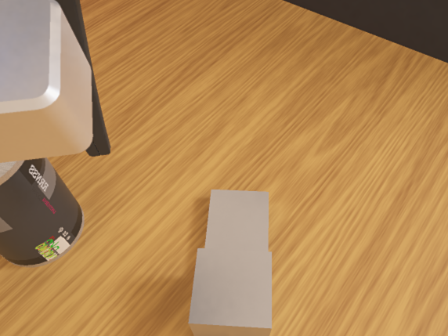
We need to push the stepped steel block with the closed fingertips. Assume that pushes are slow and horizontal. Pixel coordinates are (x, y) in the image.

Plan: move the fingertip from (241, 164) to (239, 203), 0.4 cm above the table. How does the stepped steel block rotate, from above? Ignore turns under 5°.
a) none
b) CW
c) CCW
a
